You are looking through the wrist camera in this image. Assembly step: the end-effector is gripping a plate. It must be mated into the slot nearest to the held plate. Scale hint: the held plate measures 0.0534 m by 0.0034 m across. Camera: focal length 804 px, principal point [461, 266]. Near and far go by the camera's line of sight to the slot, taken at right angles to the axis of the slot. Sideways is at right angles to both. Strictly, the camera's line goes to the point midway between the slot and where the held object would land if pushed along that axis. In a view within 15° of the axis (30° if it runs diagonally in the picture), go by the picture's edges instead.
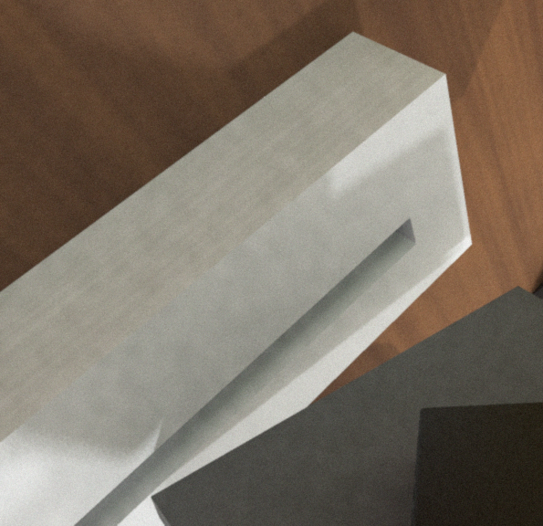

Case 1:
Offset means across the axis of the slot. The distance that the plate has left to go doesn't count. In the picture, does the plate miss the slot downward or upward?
It misses upward in the picture.

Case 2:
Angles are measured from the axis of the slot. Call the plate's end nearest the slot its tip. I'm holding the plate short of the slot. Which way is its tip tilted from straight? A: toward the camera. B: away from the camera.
B

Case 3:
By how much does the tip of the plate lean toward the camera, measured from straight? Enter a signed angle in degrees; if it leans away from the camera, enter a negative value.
-13°

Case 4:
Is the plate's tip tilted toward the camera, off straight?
No.

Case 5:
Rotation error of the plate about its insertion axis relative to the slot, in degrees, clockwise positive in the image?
+14

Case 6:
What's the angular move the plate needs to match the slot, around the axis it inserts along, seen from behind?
14 degrees counterclockwise

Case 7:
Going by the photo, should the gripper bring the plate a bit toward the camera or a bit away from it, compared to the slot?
A bit toward the camera, 9.7 mm.

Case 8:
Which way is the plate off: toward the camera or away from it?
Away from the camera, 9.7 mm.
